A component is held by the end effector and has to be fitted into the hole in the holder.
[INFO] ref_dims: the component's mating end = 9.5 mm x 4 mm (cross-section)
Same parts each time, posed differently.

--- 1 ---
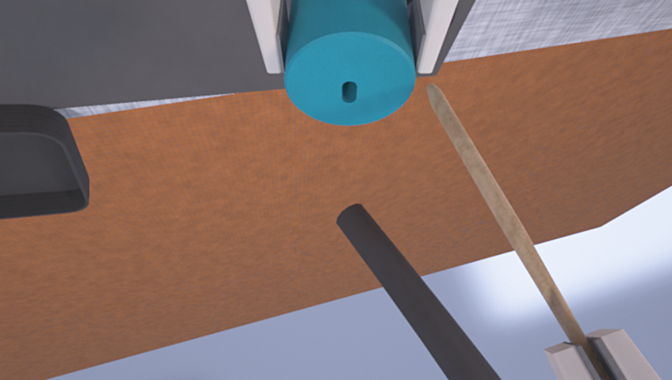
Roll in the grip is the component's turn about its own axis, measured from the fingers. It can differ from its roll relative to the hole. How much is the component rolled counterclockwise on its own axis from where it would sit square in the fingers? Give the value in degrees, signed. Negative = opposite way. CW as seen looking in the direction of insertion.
-4
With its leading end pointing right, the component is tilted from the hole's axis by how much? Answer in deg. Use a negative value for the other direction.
-18
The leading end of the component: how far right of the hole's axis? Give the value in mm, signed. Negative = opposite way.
26.7
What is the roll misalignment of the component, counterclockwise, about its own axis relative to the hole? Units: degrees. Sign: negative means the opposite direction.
19

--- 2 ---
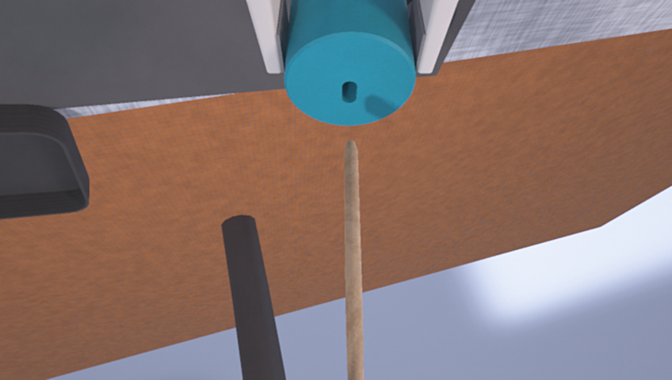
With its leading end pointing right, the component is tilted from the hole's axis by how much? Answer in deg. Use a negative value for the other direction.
0
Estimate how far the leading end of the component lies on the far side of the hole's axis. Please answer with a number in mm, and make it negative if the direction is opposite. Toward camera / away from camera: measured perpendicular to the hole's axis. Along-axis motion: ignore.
0.0
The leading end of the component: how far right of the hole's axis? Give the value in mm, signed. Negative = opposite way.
0.0
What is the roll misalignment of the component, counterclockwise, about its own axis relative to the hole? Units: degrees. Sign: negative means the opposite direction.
0
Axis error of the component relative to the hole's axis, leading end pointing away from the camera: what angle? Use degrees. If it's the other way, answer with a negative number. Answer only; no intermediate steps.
0

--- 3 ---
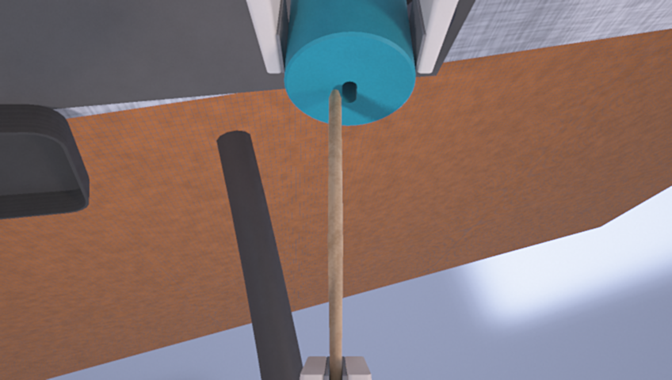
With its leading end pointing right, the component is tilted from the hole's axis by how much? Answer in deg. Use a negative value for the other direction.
0
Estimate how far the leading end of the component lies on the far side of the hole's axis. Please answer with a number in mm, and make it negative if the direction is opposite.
-0.4
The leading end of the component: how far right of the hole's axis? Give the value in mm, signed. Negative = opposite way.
-4.8
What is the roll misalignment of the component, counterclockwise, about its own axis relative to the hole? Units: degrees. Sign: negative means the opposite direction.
0
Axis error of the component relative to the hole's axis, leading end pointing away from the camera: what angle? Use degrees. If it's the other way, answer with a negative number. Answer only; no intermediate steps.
0

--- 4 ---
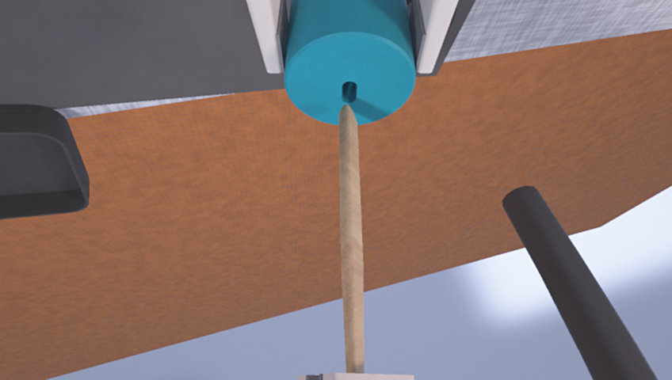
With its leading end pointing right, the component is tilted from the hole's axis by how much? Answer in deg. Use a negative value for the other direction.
0
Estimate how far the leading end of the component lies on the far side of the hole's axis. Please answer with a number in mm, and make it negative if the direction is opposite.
4.3
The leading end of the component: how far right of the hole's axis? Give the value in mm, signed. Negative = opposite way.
-0.6
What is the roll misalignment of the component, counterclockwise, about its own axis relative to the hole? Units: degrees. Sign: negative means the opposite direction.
25
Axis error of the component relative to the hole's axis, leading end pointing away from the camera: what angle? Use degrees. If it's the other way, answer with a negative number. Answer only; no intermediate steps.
1

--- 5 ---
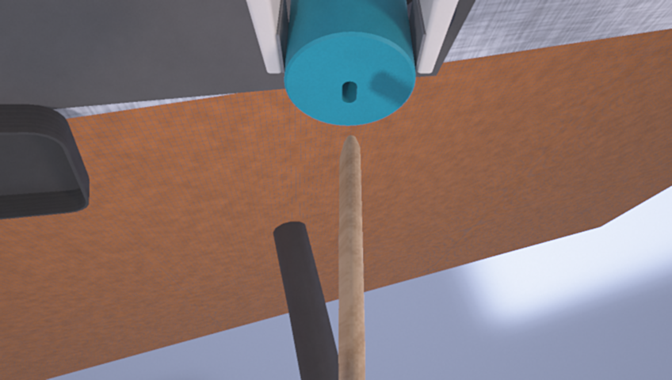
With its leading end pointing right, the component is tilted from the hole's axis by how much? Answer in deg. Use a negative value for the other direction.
0
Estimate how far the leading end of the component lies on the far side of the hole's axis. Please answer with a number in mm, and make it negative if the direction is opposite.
-12.4
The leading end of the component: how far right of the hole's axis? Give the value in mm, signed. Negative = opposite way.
-0.3
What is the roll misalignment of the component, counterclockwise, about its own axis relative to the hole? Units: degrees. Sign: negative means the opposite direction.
-15
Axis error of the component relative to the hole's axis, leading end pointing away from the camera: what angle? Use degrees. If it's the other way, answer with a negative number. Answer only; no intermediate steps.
0
